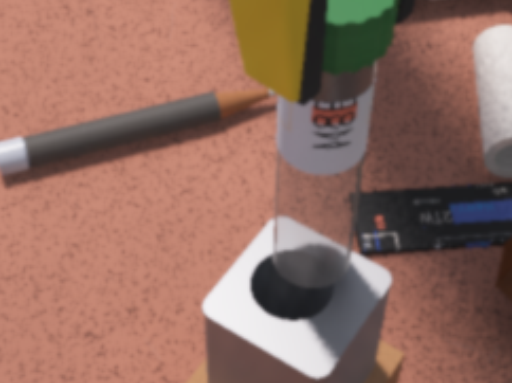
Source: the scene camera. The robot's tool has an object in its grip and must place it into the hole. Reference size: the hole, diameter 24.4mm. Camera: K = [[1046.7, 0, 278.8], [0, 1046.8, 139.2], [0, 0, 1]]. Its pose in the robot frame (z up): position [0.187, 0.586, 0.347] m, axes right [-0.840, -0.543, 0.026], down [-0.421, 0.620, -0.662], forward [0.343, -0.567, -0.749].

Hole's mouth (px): (291, 284)
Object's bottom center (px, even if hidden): (311, 257)
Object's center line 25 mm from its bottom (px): (316, 203)
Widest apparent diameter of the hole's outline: 85 px
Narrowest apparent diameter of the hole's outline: 71 px
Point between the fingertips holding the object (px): (331, 40)
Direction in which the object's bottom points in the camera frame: [-0.03, 0.66, 0.75]
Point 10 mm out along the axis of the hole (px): (292, 264)
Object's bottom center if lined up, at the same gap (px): (292, 274)
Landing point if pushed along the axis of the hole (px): (310, 267)
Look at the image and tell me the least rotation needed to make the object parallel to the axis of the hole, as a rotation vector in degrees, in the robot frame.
[0, 0, 0]
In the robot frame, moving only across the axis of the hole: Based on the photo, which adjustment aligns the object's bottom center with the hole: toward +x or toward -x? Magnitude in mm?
+x, 1.3 mm
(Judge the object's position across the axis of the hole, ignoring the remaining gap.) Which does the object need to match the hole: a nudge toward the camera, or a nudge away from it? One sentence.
It needs a nudge toward the camera.
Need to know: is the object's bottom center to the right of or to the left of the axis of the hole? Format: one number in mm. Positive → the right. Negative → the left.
5.1
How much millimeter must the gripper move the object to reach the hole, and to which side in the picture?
5.1 mm to the left
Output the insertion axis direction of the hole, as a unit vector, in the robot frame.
[0.00, 0.00, -1.00]
